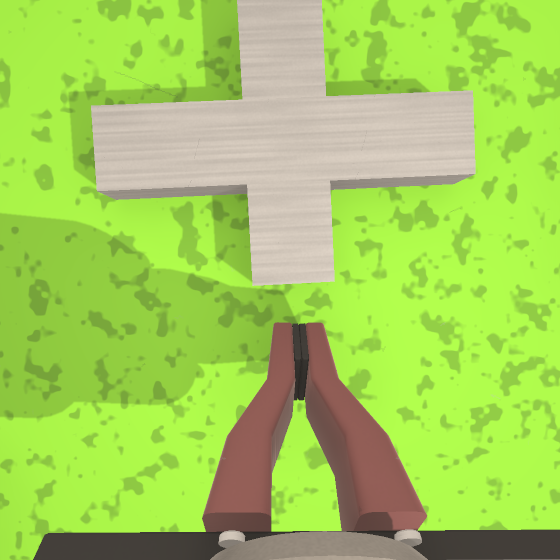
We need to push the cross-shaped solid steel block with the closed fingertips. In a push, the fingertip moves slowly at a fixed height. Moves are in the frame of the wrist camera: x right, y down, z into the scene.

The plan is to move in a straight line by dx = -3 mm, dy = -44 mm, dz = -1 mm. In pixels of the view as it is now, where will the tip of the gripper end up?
(288, 229)

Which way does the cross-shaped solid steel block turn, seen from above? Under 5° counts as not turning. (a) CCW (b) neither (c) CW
b

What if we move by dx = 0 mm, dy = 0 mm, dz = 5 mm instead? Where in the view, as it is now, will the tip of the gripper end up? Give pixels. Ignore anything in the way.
(296, 341)

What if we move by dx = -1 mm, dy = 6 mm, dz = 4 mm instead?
(295, 357)

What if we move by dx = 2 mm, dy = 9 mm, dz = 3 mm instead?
(301, 366)
